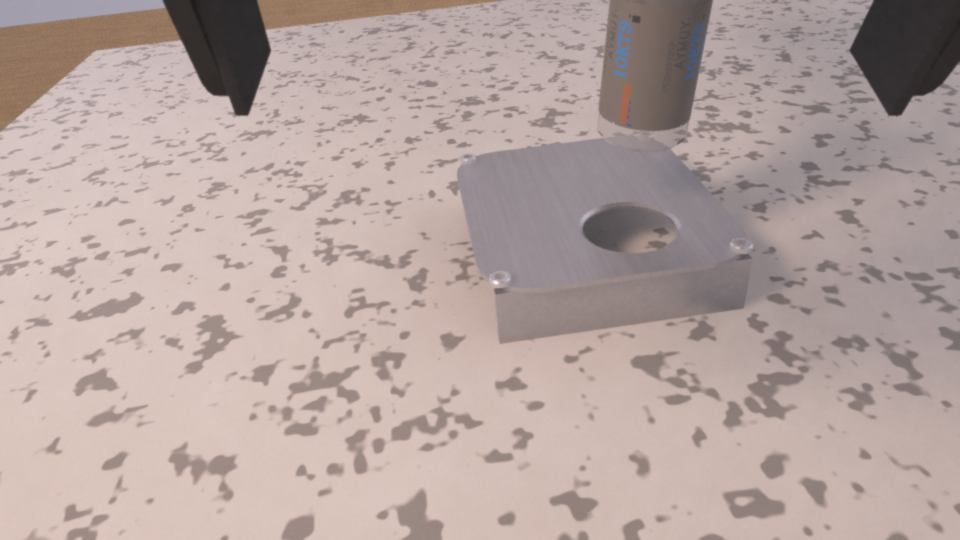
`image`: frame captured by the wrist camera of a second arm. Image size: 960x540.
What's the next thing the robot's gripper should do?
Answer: Swing the held container's upper end 5° left and 2° to the far side, pivoting on its leading end. Move the held container 1.9 mm left and 12.7 mm to the near side. Then slide it straight in.
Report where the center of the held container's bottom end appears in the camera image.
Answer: (640, 135)
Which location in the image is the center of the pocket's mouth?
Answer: (629, 226)
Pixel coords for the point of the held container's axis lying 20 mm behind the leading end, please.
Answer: (650, 70)
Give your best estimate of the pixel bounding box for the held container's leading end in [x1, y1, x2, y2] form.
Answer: [602, 119, 678, 152]
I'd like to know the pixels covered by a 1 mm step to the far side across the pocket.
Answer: 1.6
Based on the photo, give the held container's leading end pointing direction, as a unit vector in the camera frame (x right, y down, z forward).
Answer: [0.00, 0.80, 0.60]
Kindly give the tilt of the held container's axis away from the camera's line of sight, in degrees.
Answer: 65
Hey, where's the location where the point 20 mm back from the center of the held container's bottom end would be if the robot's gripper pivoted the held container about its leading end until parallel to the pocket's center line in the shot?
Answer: (644, 69)
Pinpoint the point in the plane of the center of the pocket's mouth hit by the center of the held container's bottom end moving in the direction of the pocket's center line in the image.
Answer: (636, 206)
